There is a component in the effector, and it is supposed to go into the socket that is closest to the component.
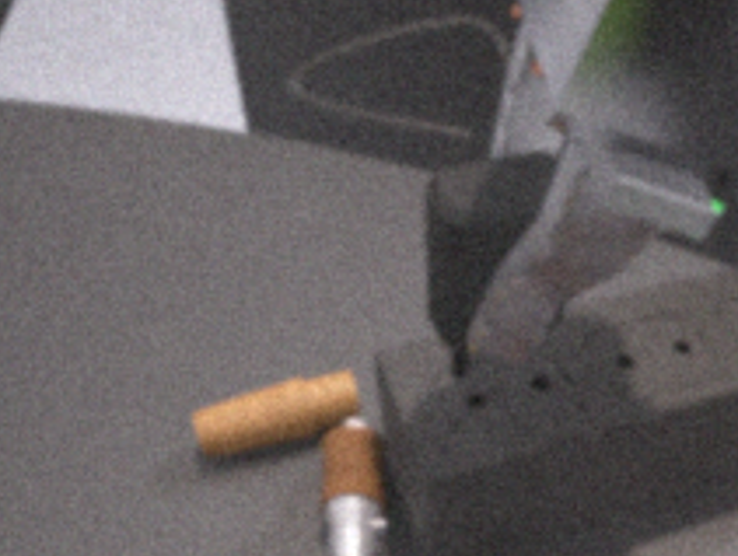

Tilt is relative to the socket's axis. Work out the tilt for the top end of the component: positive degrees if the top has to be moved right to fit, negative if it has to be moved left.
-2°
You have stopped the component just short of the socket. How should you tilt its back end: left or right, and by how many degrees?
Left, 2°
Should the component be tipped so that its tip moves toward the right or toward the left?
Its tip should move toward the right.
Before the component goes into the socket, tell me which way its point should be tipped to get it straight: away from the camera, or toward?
Toward
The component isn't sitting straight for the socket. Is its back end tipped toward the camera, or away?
Toward
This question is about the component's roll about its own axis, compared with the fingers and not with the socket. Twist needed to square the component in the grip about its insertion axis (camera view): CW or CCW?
CW
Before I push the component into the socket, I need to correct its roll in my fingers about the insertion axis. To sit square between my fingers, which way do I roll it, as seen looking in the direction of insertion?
Clockwise
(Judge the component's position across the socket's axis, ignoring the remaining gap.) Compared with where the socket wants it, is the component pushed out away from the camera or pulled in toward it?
Pushed out
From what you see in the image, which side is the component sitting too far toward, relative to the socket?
The left
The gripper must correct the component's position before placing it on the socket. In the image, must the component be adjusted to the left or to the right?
To the right
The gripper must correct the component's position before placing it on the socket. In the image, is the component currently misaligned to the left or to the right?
To the left
